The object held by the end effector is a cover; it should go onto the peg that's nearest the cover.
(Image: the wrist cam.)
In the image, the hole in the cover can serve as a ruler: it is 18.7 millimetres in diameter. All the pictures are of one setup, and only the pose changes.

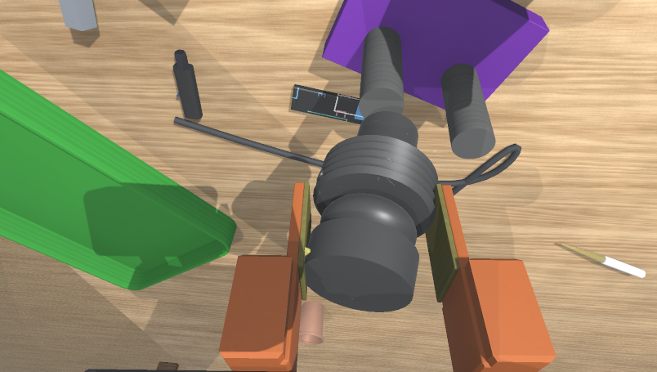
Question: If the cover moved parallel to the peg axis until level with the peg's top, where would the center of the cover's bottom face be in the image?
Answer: (388,114)

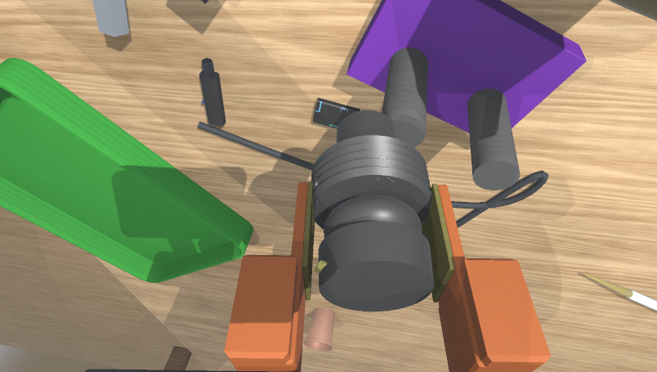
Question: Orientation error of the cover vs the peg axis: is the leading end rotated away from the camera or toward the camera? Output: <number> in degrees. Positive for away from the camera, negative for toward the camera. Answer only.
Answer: 0
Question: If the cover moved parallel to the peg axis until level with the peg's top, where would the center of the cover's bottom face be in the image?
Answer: (366,127)

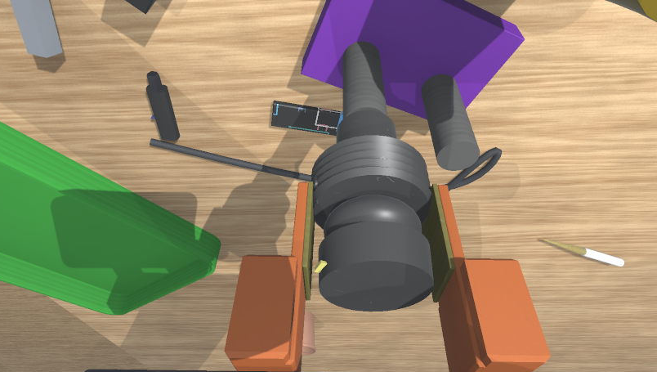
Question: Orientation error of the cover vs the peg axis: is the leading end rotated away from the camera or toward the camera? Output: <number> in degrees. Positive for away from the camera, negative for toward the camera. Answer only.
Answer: 0
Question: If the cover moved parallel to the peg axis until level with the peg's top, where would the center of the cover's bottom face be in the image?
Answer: (365,125)

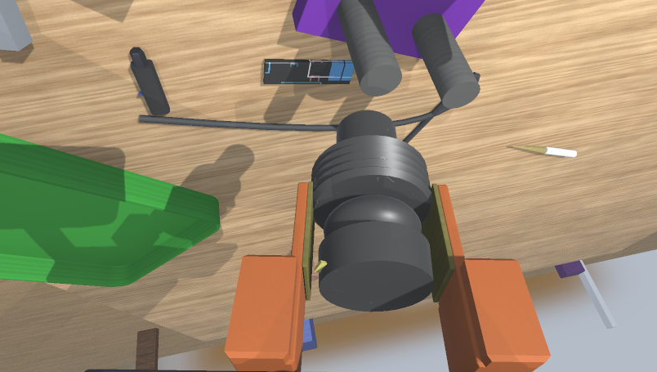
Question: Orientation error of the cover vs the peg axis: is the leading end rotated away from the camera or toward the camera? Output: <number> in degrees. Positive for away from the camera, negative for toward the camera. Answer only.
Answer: 14
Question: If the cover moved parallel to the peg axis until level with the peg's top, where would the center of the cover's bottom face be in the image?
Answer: (352,87)

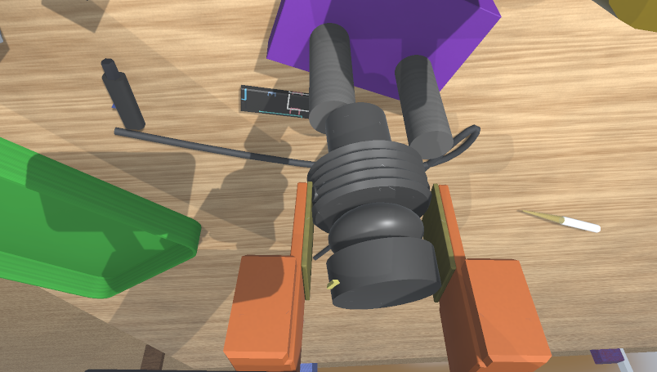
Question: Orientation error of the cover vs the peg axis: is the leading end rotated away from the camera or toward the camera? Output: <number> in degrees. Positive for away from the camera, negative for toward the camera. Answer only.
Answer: -5
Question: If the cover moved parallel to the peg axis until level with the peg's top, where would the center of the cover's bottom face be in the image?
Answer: (355,119)
